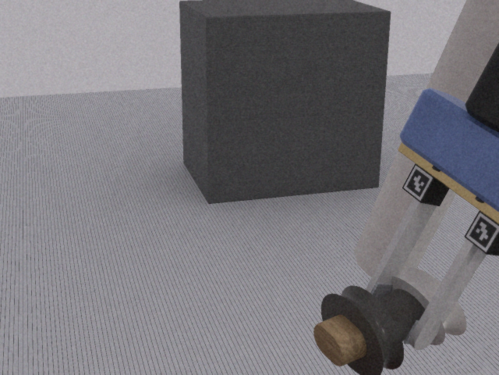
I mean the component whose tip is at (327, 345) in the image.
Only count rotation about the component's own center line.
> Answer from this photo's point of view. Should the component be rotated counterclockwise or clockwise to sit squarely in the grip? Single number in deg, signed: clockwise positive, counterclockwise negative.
6

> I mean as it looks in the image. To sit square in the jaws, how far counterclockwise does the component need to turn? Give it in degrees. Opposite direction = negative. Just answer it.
-6
